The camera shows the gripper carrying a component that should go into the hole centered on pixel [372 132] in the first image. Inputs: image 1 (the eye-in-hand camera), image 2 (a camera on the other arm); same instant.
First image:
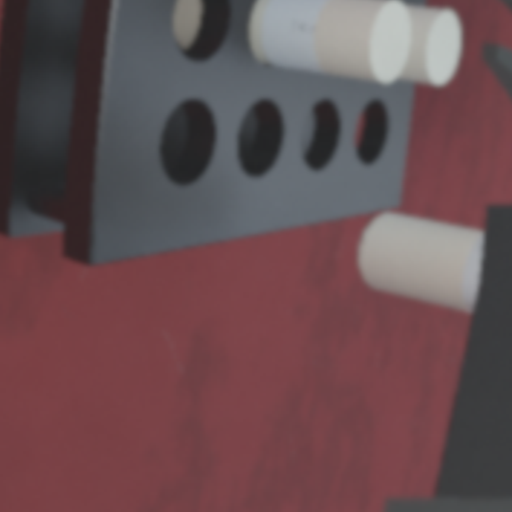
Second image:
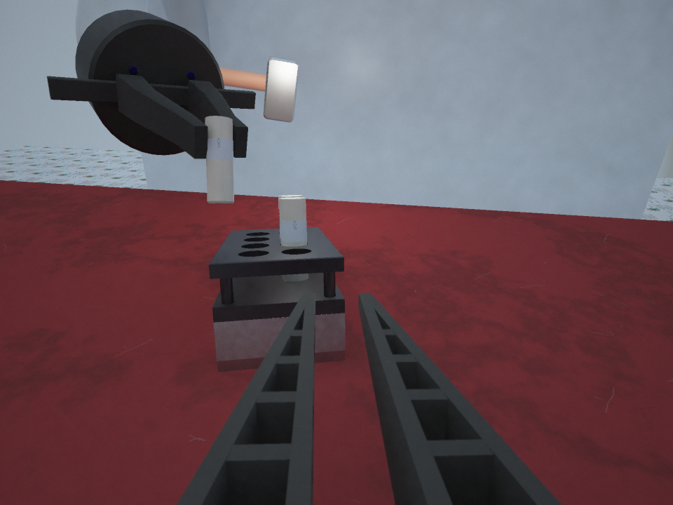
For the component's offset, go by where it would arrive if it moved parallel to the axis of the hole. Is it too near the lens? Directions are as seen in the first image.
Yes

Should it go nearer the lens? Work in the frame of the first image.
No

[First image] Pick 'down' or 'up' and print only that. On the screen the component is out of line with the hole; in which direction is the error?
down

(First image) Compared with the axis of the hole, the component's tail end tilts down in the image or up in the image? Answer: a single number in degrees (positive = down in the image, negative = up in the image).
-1

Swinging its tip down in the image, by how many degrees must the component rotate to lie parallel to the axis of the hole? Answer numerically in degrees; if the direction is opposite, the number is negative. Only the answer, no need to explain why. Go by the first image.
-1

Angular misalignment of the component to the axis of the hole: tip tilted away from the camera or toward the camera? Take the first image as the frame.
away
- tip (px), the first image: [379, 249]
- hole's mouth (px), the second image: [253, 253]
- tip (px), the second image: [220, 203]
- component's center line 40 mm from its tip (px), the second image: [218, 119]
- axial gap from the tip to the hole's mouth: 19.8 mm
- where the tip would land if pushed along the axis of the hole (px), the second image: [223, 243]
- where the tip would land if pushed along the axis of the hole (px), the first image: [281, 225]
